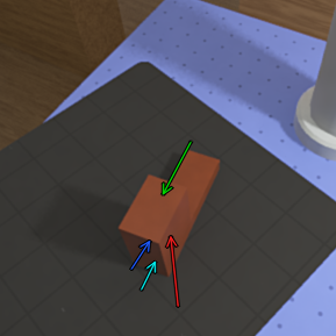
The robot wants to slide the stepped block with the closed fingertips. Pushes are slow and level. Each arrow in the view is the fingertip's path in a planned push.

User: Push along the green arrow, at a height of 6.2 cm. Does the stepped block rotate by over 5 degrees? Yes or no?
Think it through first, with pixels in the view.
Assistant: The push goes from (190, 141) to (163, 193).
In the view, it goes mostly down.
The center of mass is at (167, 217). Projected to the push's height, it's at (162, 195).
The push's line passes through the center of mass.
Pushing down, through the center of mass, slides it with almost no turn.
Answer: No
